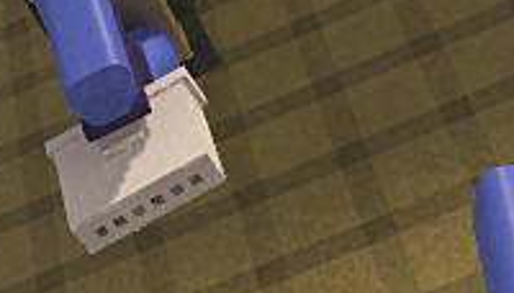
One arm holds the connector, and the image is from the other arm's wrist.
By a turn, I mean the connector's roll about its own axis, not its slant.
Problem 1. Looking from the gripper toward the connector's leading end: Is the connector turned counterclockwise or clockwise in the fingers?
clockwise

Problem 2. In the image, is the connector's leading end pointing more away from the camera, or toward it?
toward
